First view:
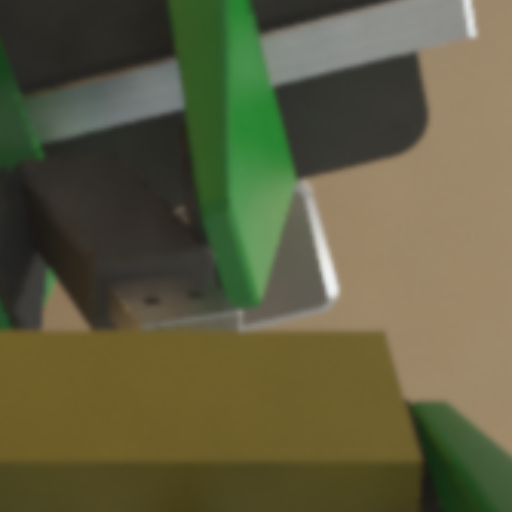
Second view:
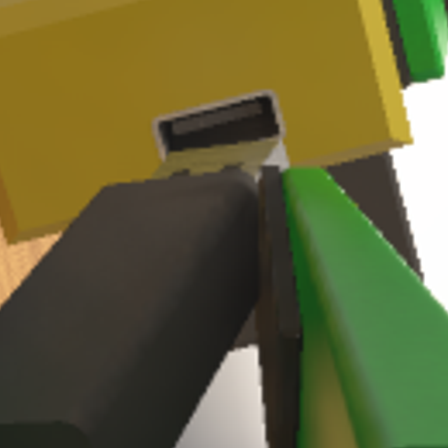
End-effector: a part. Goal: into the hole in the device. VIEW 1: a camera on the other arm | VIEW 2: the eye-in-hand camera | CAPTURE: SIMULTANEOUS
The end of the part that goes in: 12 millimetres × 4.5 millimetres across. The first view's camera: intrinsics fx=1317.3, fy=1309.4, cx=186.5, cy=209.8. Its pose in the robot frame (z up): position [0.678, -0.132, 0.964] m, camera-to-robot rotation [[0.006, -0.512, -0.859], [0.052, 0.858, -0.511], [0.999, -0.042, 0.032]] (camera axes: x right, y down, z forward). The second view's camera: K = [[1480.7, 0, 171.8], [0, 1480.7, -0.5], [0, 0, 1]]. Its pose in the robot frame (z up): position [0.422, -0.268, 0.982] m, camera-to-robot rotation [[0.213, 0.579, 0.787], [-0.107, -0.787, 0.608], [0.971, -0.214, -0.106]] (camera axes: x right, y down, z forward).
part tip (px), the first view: (191, 337)
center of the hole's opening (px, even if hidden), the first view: (181, 390)
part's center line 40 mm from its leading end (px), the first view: (85, 210)
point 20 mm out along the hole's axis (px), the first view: (182, 299)
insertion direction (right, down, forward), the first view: [0.00, 0.40, -0.92]
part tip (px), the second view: (231, 165)
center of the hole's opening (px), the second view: (218, 128)
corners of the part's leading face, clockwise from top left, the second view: (168, 151), (282, 137), (294, 179), (181, 192)
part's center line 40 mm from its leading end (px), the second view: (59, 408)
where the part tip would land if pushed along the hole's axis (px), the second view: (225, 113)
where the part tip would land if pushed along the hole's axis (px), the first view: (192, 402)

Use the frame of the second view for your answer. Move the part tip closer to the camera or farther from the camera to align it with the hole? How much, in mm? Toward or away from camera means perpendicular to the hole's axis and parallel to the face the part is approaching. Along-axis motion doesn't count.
farther, 1.7 mm

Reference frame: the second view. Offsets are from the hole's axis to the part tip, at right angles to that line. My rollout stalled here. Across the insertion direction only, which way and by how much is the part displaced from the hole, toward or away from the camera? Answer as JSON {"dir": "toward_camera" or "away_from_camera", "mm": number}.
{"dir": "toward_camera", "mm": 1.7}

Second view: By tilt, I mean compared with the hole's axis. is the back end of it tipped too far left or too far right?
left

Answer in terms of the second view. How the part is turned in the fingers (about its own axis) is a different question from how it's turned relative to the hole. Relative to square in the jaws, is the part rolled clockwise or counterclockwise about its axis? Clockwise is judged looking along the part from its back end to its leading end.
counterclockwise

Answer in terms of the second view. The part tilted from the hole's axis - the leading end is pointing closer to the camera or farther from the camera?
closer

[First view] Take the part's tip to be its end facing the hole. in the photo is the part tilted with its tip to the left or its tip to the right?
right
